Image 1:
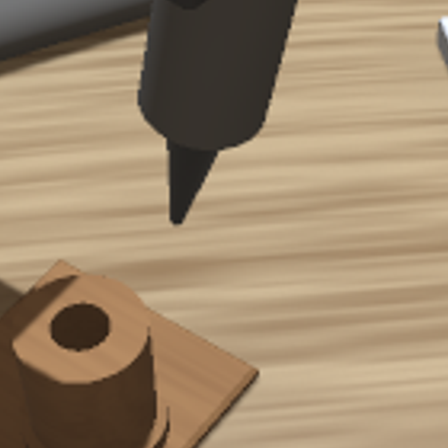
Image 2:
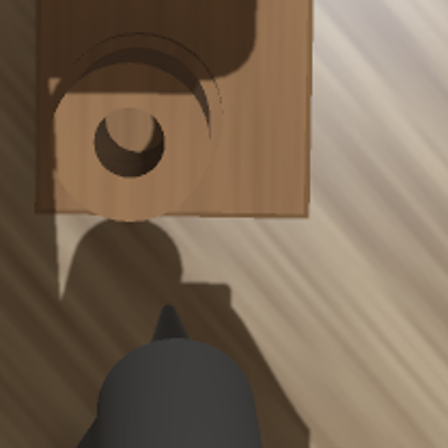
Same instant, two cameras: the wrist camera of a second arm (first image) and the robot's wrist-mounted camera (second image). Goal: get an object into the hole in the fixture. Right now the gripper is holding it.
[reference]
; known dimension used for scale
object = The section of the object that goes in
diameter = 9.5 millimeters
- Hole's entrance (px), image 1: (80, 326)
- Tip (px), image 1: (176, 220)
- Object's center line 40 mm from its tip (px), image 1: (222, 9)
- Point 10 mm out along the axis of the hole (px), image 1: (73, 287)
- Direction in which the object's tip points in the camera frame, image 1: [-0.13, 0.56, 0.82]
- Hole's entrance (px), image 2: (129, 142)
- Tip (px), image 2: (168, 311)
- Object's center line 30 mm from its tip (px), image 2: (178, 440)
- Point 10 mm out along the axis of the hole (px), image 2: (125, 154)
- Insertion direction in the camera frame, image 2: [0.05, -0.09, 0.99]
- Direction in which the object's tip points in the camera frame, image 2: [-0.01, -0.26, 0.96]
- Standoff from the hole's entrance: 29.1 mm
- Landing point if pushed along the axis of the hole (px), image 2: (174, 255)
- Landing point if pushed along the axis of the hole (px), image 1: (184, 345)

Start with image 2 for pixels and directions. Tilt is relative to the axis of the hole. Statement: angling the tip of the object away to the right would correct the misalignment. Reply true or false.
true

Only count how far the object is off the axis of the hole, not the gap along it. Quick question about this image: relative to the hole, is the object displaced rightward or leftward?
It's displaced rightward.

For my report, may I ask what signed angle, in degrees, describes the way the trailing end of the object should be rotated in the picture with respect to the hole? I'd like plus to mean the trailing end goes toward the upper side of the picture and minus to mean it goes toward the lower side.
+10°

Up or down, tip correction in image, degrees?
Down 10°

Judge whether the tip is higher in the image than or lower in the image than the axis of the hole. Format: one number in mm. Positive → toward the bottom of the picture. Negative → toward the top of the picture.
16.4
